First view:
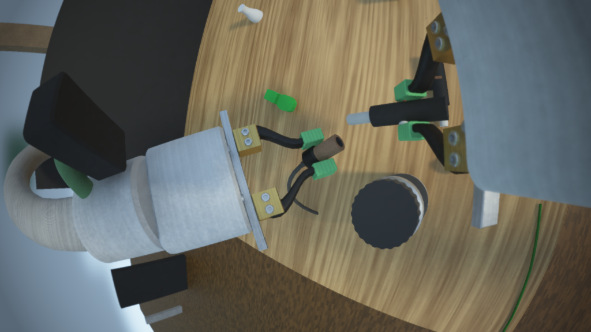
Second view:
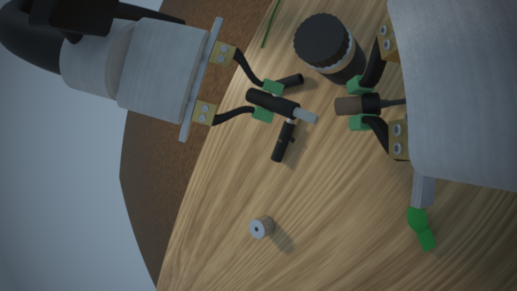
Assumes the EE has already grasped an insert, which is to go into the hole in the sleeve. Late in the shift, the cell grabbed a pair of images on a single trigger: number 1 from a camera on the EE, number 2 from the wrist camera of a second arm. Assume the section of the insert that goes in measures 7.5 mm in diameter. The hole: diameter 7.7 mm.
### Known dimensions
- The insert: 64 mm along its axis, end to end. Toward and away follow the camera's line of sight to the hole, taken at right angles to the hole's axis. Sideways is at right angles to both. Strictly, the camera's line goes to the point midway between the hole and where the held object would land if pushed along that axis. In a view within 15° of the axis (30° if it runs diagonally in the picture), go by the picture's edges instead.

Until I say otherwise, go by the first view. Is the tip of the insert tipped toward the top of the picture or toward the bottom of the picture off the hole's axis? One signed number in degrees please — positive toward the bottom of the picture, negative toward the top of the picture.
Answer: -22
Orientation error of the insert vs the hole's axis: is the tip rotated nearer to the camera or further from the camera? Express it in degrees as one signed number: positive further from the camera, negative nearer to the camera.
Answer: 11
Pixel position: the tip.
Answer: [348, 119]
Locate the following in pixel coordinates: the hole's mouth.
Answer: [339, 141]
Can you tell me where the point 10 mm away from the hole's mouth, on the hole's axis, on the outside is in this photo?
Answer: [350, 134]
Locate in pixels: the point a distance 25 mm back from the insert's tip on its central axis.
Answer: [383, 115]
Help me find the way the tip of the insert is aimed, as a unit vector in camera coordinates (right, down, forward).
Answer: [-0.73, 0.01, 0.68]
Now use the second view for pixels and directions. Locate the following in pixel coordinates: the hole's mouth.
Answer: [336, 106]
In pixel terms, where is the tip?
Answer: [316, 120]
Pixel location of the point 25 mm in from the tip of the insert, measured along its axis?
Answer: [288, 108]
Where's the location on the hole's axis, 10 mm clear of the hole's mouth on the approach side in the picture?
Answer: [323, 107]
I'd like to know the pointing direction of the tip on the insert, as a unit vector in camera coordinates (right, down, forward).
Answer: [0.74, 0.41, -0.54]
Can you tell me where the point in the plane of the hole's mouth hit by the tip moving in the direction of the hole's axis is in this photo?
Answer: [336, 119]
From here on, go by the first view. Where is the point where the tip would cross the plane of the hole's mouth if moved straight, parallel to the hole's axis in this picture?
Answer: [332, 130]
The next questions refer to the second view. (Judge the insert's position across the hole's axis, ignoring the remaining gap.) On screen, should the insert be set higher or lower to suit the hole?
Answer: higher
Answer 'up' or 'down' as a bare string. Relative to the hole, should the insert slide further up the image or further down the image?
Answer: up
